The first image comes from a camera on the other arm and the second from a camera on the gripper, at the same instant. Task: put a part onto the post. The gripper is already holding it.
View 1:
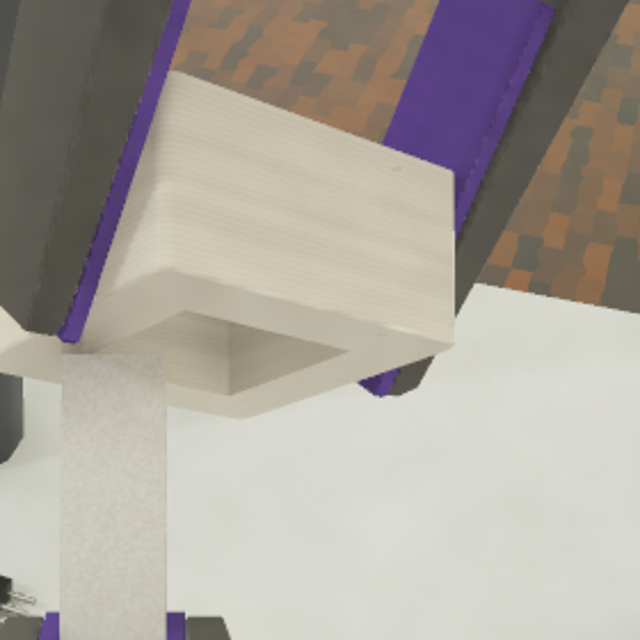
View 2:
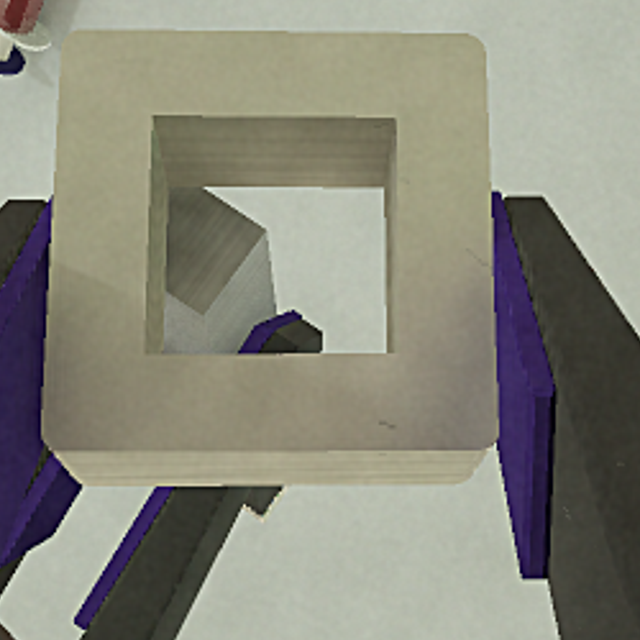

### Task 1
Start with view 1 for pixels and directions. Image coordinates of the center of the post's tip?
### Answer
[116, 368]
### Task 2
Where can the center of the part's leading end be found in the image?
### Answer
[209, 357]
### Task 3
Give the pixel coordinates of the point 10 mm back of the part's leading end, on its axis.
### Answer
[210, 260]
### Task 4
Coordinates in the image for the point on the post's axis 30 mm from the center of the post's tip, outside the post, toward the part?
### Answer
[117, 78]
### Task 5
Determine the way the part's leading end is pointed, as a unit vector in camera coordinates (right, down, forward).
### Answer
[-0.01, 0.99, -0.12]
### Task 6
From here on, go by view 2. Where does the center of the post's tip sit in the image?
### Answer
[190, 243]
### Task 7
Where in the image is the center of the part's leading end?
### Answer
[275, 291]
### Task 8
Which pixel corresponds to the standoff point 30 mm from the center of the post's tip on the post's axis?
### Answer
[157, 125]
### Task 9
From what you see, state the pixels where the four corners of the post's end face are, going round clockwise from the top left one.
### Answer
[179, 171], [266, 229], [202, 316], [114, 256]
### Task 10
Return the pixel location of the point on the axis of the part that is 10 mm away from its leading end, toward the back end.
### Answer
[274, 259]
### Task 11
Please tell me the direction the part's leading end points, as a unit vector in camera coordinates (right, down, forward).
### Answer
[-0.06, 0.31, 0.95]
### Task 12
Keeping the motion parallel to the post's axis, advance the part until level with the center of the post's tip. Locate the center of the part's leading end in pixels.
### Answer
[276, 294]
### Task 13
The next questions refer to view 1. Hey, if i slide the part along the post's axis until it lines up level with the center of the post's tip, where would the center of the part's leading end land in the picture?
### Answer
[209, 369]
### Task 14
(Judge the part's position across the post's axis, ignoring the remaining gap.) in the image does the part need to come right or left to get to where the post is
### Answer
left
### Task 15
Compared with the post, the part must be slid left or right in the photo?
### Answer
Left
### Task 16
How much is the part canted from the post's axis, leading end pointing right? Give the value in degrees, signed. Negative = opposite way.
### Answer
-1
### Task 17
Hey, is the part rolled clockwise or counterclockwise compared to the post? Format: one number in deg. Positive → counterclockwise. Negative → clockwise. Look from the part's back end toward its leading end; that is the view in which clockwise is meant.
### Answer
+35
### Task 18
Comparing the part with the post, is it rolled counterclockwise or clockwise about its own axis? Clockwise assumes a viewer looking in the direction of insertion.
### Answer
counterclockwise
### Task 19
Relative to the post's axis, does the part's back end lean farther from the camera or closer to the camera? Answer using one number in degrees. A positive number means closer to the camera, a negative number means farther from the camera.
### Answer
-1
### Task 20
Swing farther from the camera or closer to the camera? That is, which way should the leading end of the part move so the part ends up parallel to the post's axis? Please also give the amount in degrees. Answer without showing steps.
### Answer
1° farther
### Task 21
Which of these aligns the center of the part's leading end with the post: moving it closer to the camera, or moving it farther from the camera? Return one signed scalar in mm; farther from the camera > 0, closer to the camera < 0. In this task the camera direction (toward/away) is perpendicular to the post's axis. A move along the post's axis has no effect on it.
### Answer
-0.3
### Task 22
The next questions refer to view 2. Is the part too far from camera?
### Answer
No
